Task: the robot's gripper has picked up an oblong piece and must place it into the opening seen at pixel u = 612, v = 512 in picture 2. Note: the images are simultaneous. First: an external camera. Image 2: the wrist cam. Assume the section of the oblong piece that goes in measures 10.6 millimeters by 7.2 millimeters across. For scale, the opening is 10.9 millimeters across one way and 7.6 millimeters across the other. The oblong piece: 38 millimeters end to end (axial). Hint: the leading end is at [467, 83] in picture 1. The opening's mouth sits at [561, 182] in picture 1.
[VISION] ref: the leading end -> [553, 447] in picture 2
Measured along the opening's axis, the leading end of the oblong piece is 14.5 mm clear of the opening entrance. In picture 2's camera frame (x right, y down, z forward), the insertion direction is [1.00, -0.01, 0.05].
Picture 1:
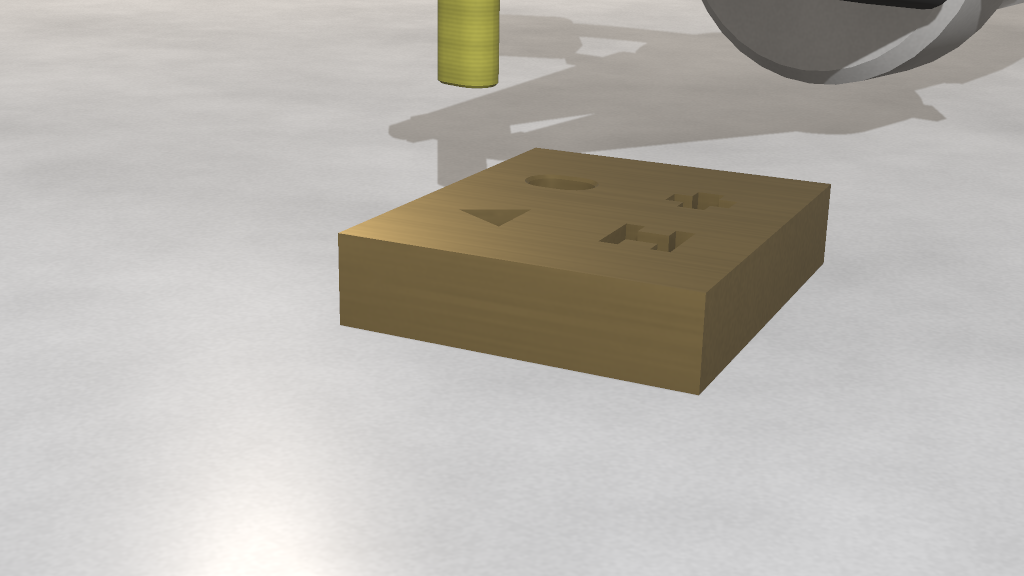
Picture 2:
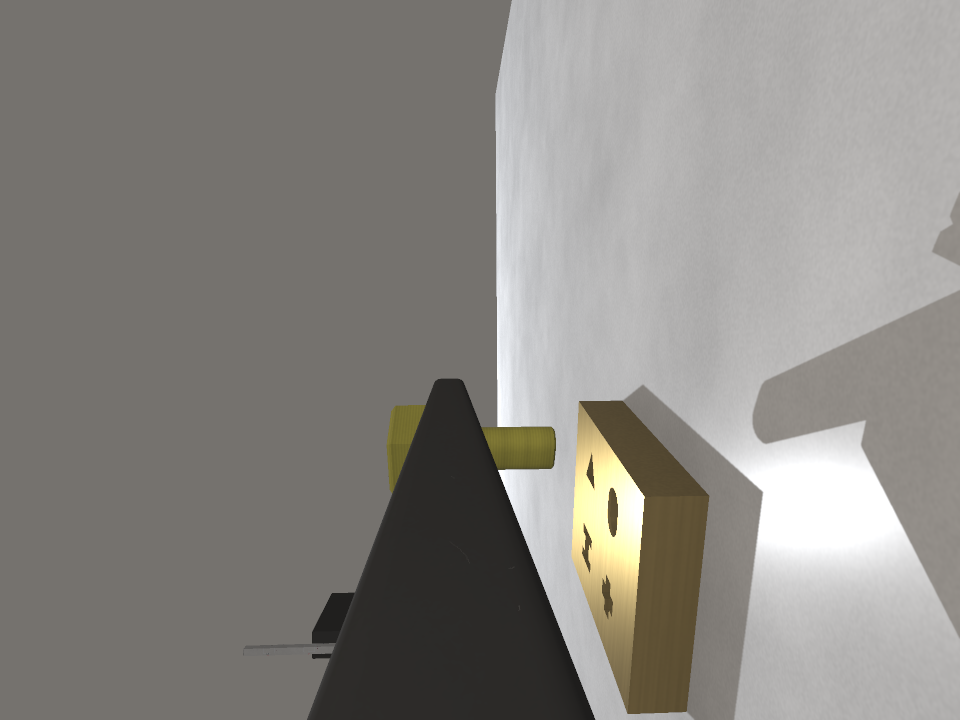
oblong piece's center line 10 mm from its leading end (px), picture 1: [468, 19]
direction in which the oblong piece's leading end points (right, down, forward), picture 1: [-0.02, 0.95, 0.31]
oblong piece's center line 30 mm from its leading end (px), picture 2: [425, 449]
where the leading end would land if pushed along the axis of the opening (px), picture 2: [614, 446]
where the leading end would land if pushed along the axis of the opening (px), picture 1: [467, 173]
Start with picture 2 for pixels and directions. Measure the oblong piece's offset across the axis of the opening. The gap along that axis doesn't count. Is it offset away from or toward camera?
Toward
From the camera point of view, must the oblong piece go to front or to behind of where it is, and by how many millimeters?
To behind, 5 mm
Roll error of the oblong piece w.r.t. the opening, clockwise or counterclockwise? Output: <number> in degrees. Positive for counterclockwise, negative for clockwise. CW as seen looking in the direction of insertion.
-16
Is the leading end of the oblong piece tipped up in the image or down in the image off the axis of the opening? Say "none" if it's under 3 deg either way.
none
